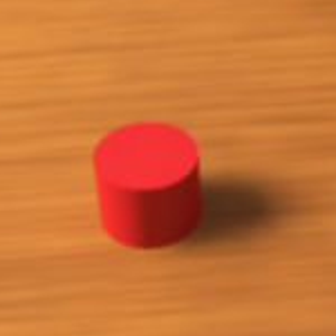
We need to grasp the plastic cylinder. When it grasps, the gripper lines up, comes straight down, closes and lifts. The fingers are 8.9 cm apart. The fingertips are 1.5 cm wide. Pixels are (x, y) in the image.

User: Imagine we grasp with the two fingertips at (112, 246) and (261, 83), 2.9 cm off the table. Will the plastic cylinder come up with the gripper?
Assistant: No
